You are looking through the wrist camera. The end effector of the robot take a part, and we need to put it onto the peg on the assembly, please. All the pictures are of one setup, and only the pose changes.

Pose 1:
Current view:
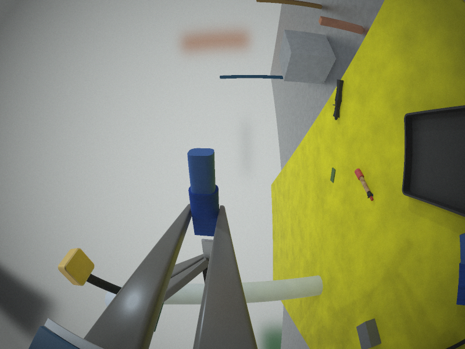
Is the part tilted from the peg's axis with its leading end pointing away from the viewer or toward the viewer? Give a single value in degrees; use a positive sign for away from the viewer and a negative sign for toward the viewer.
0.0

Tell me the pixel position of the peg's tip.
(208, 240)

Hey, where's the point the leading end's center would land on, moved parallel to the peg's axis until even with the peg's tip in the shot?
(208, 240)

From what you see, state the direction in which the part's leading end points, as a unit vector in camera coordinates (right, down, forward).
[-0.01, 0.89, 0.46]

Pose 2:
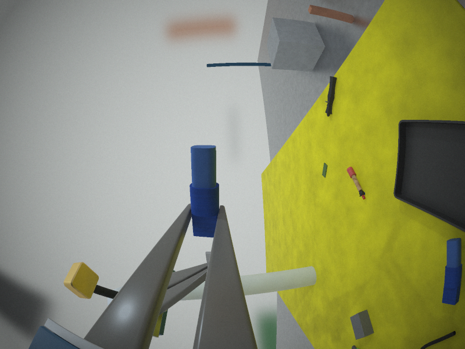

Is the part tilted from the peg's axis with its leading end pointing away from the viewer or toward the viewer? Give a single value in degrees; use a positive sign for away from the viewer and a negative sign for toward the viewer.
-14.4

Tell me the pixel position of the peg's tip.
(211, 252)

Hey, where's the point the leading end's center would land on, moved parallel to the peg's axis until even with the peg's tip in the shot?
(208, 253)

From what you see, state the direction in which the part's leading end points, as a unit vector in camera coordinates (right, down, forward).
[-0.02, 0.96, 0.29]

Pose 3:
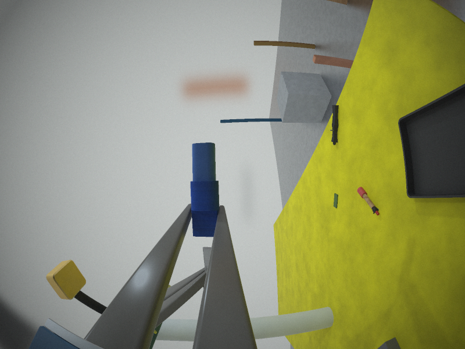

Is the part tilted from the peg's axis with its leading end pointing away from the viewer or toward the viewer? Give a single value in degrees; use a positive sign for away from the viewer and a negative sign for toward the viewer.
-15.1

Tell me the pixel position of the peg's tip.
(209, 248)

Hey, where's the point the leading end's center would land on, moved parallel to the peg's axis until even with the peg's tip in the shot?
(207, 247)

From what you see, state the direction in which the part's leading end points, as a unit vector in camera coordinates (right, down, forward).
[0.03, 1.00, -0.01]

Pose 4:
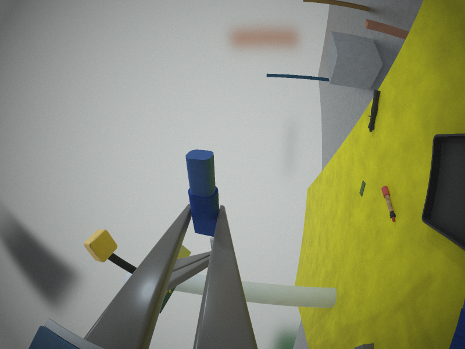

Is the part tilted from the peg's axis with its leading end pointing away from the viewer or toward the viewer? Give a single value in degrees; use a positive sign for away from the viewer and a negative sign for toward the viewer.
2.7

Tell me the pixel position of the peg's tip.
(215, 239)

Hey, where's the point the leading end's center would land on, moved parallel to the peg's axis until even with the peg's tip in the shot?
(209, 247)

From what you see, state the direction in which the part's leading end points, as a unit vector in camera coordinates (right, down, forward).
[0.00, 0.85, 0.52]

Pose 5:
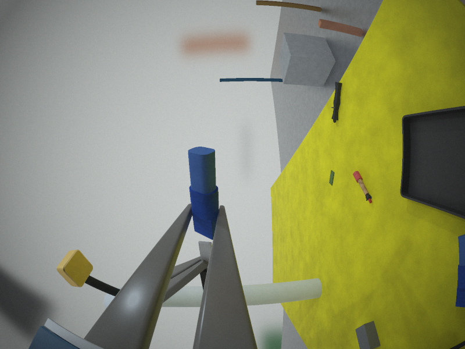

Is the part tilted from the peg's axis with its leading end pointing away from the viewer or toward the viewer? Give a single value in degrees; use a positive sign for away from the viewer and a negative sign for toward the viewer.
-1.5

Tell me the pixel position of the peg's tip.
(205, 242)

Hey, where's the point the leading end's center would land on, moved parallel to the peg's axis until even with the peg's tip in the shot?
(208, 242)

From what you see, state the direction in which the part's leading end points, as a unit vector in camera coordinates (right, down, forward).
[-0.01, 0.90, 0.43]

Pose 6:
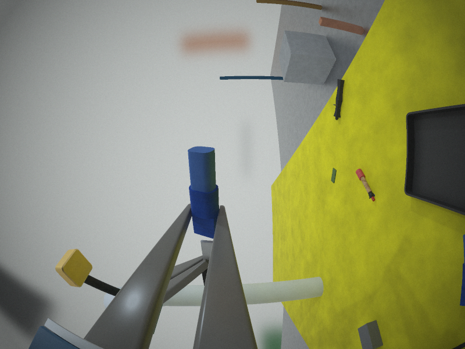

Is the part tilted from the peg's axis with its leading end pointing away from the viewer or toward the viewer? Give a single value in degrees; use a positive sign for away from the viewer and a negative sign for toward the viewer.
-4.0

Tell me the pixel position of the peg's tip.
(207, 241)

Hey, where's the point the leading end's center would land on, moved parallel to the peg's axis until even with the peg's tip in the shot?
(207, 239)

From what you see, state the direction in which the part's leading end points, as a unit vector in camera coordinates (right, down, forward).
[0.00, 0.92, 0.40]

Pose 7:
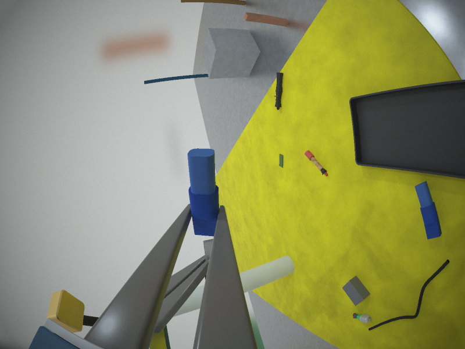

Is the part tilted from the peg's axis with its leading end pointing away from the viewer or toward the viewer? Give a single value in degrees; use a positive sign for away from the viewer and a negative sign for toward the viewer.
0.8

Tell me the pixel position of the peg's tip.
(209, 240)

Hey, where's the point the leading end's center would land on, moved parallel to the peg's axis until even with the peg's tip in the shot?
(207, 239)

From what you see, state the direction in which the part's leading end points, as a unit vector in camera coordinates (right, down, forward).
[-0.01, 0.88, 0.48]
